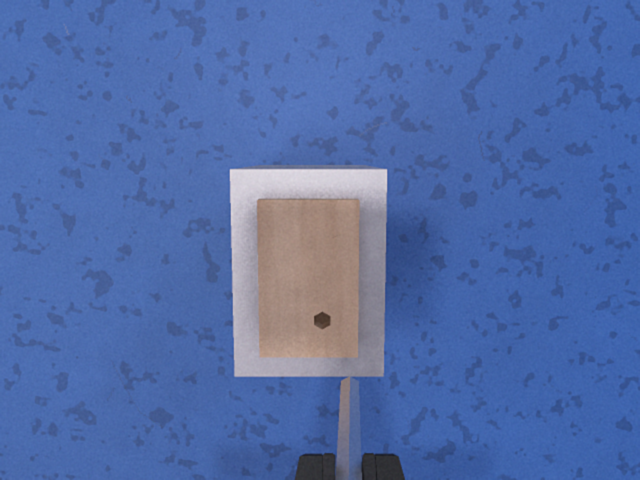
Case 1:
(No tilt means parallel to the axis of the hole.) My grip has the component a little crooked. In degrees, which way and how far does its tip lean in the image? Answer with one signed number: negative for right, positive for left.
-3.0°

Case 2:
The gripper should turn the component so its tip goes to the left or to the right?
So the tip goes to the left.

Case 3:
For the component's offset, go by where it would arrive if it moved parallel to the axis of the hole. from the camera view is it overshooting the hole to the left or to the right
to the right

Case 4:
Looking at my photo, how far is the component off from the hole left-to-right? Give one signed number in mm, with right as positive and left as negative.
+6.2 mm

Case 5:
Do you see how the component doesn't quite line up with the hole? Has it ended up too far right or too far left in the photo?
It's ended up too far right.

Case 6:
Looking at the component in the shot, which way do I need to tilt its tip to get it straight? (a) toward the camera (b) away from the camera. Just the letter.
a

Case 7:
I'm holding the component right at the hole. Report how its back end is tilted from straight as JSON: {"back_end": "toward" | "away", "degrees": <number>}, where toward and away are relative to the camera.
{"back_end": "toward", "degrees": 2.5}

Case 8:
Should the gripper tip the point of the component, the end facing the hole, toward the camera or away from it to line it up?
Toward the camera

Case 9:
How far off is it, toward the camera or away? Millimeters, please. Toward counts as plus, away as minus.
-5.0 mm

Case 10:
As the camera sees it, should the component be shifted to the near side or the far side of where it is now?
the near side

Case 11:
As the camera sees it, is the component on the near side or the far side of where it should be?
the far side
